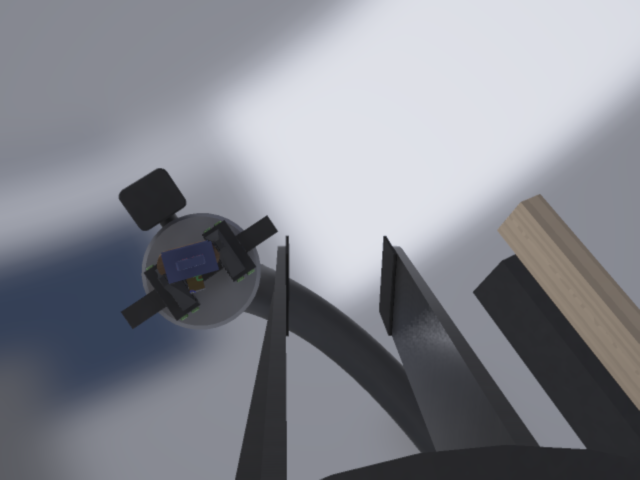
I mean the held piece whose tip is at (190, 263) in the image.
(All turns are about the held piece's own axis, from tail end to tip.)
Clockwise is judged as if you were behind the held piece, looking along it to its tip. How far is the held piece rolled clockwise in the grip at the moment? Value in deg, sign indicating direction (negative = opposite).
-18

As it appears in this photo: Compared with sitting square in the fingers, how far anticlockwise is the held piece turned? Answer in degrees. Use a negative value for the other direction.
-18

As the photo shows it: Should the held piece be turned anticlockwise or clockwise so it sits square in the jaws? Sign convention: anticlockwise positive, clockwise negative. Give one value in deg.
18

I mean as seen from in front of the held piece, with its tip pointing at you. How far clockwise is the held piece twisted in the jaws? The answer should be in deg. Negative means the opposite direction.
18
